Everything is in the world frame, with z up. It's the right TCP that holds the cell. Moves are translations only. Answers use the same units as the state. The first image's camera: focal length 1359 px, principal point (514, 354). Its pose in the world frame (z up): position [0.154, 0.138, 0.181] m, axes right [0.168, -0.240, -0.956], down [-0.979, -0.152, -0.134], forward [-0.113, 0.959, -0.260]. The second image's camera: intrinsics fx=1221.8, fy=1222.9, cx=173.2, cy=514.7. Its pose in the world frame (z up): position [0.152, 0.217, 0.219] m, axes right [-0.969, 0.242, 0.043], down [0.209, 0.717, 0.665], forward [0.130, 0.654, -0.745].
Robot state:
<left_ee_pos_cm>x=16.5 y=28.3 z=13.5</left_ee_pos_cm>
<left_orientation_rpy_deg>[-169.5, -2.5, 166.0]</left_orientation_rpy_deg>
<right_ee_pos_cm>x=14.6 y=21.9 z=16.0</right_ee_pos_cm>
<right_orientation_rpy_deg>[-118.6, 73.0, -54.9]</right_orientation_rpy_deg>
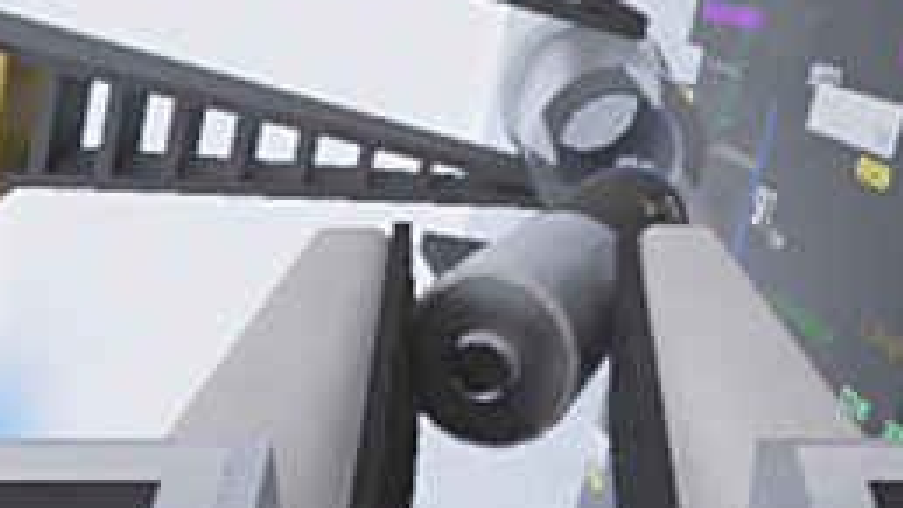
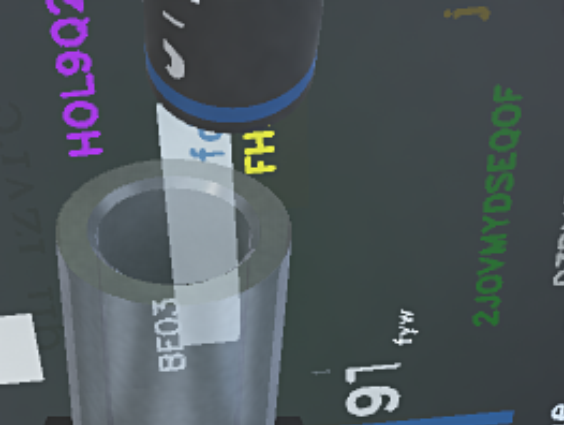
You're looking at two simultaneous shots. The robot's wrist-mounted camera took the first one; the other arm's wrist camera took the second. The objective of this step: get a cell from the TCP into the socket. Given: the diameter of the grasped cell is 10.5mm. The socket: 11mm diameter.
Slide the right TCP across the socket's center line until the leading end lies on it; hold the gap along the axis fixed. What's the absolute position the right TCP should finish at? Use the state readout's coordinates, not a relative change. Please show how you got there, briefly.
Now at x=14.6 y=21.9 z=16.0
Move by x=0.3 y=-0.1 z=0.0
x: 14.6 + 0.3 = 14.9
y: 21.9 - 0.1 = 21.8
z: 16.0 + 0.0 = 16.0
So: x=14.9 y=21.8 z=16.0
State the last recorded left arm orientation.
[-169.5, -2.5, 166.0]
